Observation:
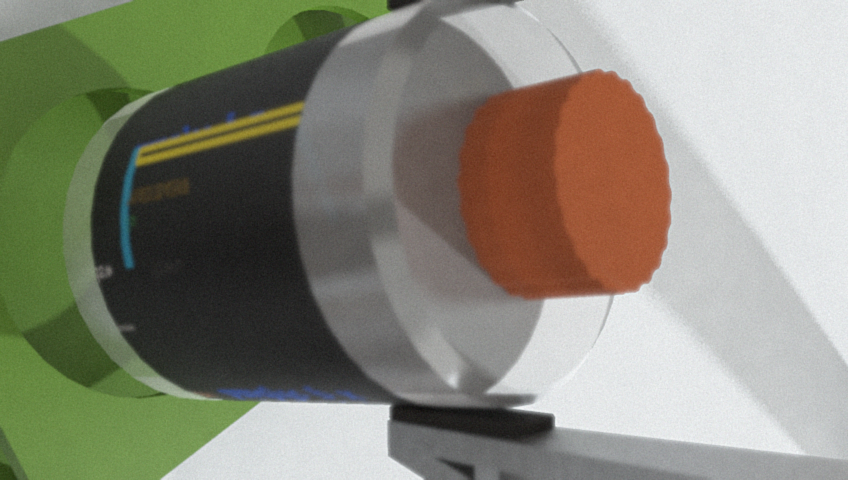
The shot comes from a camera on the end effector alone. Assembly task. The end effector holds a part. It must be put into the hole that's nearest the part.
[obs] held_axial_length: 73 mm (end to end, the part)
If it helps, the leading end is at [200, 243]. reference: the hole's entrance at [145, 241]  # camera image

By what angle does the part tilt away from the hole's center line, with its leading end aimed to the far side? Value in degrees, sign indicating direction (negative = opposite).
0
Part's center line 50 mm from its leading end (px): [449, 206]
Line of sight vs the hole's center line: 33°
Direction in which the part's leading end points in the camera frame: [-0.75, 0.09, 0.66]
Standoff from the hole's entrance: 15.1 mm
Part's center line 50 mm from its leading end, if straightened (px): [449, 206]
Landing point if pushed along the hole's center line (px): [145, 251]
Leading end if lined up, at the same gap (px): [200, 232]
